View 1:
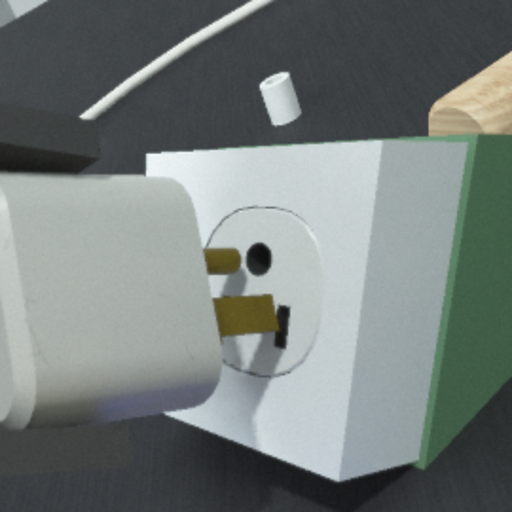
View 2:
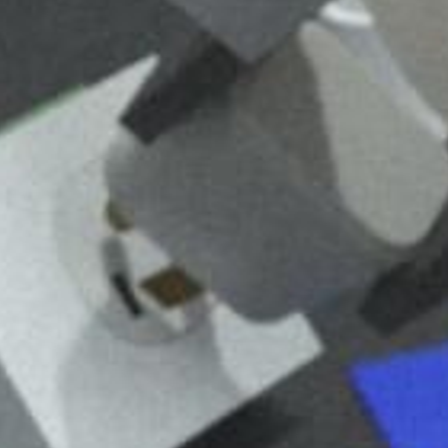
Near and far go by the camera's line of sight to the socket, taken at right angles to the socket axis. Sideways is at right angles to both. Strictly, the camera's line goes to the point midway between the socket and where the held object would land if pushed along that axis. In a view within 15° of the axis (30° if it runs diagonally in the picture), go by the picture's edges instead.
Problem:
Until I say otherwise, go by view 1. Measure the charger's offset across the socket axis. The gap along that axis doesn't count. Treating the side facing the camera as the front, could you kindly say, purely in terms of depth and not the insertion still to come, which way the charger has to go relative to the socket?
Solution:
Toward the front
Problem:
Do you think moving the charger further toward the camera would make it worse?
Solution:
No
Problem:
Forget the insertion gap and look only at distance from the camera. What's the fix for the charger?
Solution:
Move it toward the camera.
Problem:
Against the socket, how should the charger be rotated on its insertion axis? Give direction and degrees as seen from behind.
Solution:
Clockwise 21.7°
